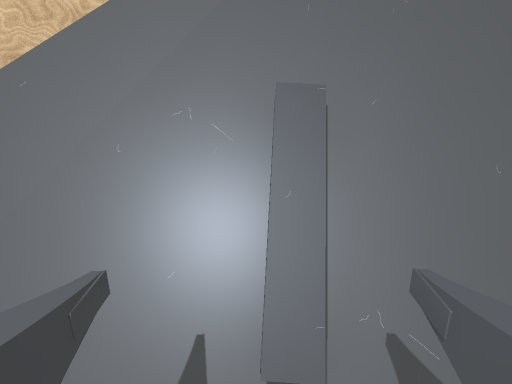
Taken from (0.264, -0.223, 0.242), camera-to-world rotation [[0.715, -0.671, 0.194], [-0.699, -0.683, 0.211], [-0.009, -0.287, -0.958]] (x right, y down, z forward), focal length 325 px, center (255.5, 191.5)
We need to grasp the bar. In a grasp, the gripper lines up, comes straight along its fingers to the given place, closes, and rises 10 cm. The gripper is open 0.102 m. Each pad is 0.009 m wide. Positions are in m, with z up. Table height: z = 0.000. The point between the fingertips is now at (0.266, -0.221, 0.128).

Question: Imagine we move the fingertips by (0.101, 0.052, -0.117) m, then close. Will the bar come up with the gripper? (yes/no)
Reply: yes

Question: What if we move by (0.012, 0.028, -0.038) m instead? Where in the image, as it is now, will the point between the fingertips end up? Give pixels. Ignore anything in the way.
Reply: (236, 219)

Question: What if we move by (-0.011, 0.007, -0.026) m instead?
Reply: (227, 289)

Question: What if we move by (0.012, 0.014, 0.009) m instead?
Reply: (255, 221)
